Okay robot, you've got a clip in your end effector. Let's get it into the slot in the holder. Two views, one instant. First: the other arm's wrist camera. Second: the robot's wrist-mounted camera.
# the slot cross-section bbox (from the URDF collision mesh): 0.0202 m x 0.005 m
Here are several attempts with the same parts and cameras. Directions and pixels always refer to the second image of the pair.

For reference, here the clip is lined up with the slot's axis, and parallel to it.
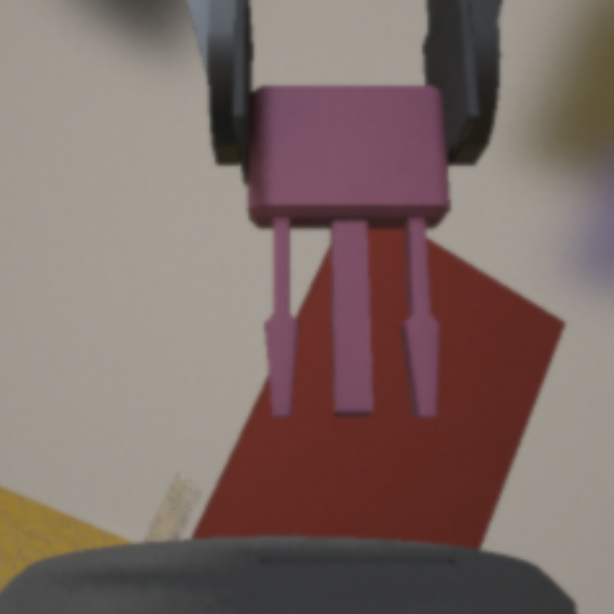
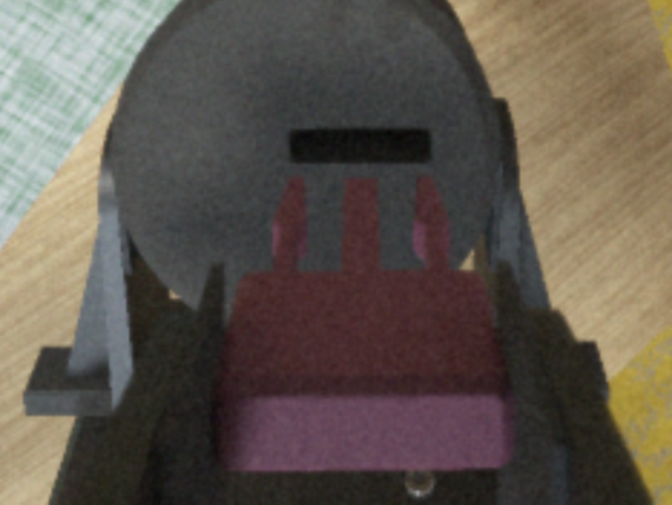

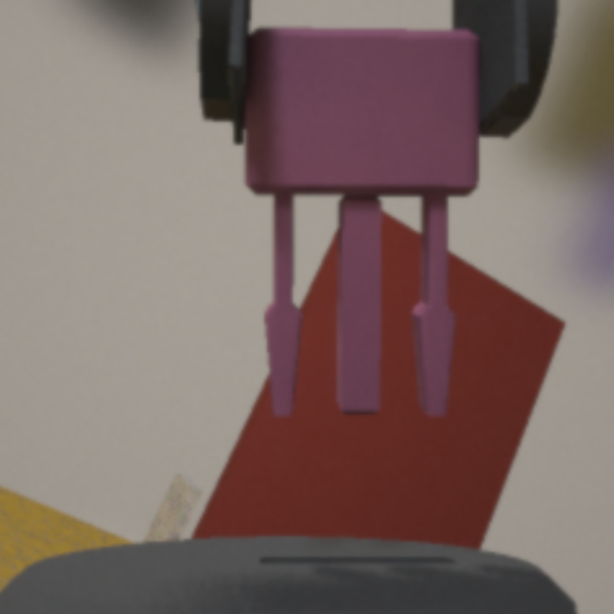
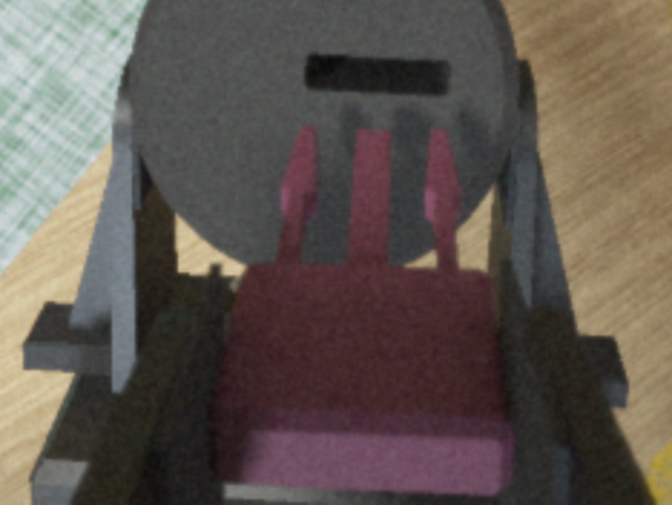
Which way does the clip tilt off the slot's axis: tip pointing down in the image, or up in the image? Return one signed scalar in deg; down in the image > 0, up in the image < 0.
-18
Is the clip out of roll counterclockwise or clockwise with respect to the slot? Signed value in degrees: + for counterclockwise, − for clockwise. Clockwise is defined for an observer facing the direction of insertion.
+2
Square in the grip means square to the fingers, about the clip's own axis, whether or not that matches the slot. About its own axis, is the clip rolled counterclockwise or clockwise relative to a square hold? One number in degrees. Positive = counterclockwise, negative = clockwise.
0
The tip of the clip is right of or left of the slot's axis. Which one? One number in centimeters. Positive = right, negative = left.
0.0
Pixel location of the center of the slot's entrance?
(377, 75)

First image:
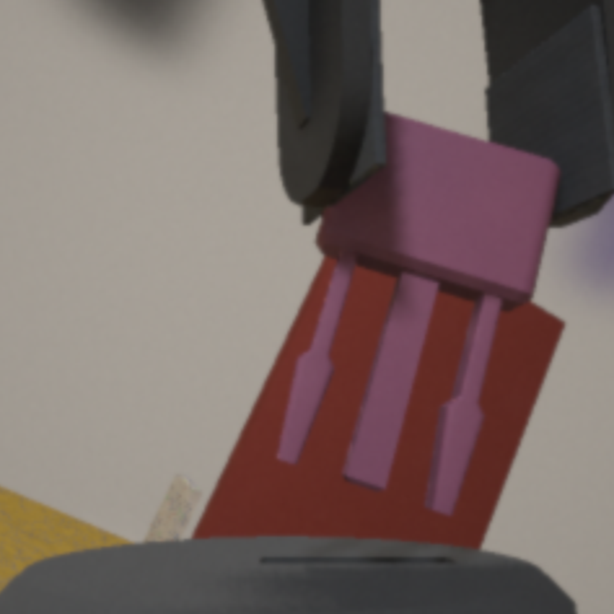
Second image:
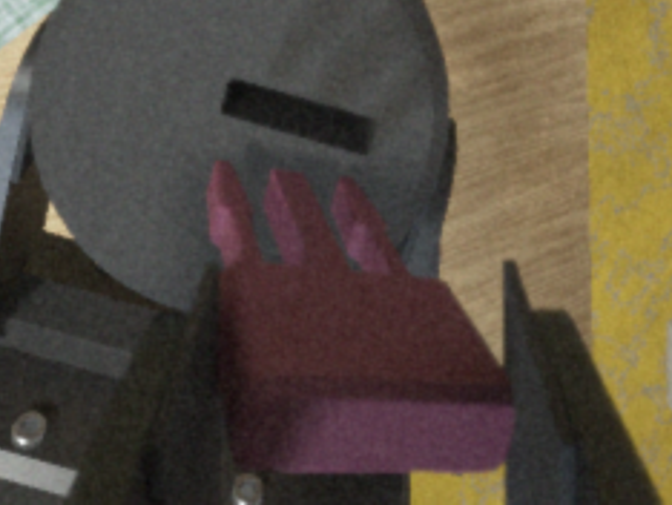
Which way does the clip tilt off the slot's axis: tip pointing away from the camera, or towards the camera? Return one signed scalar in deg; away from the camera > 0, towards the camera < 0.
-2
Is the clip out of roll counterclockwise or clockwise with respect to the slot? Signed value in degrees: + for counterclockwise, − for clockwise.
+1
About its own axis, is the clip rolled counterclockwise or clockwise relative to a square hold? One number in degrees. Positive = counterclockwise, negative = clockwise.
-16
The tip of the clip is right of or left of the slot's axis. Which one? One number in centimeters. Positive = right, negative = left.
0.0
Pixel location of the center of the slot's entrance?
(299, 116)

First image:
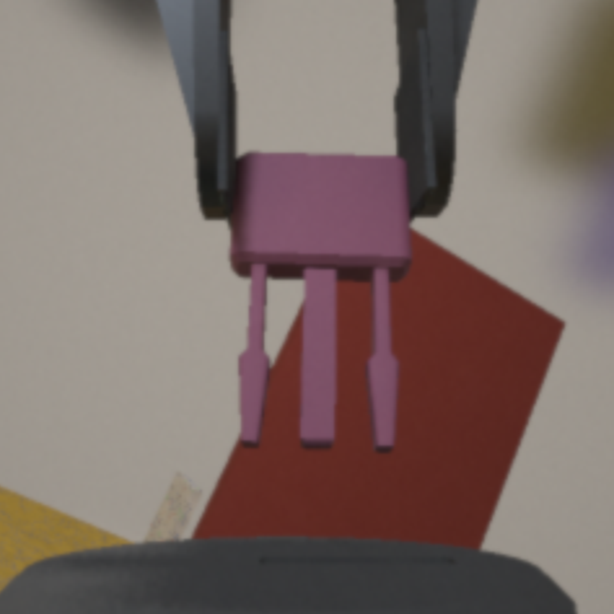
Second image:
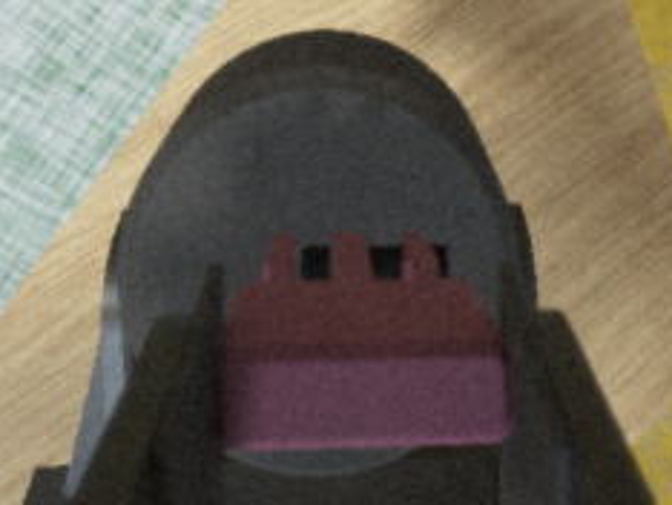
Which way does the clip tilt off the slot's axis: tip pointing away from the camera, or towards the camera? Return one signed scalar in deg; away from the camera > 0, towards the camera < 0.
+10
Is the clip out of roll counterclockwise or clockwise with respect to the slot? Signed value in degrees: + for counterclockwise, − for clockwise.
-1
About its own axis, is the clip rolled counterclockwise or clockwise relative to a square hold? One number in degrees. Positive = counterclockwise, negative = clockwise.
0
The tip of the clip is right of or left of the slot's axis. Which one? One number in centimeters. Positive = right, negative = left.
-0.3
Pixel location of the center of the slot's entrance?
(375, 263)

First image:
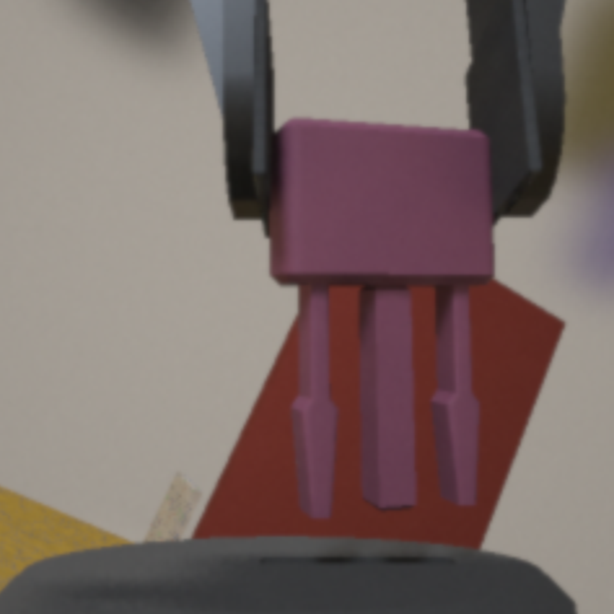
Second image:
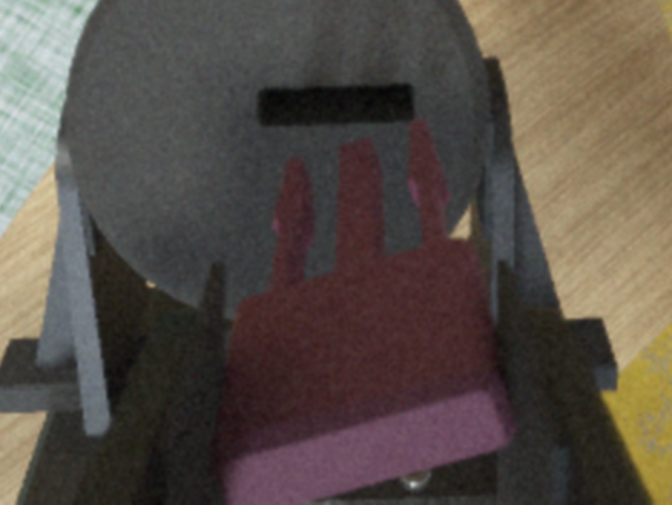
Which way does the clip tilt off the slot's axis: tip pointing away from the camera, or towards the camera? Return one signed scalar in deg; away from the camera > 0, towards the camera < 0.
-10
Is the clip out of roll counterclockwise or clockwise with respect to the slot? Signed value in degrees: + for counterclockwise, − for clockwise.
+17
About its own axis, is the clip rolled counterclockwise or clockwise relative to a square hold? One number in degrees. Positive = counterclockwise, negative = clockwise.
+18
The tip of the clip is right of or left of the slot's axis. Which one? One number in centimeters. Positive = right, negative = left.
+0.3
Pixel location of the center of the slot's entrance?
(336, 105)
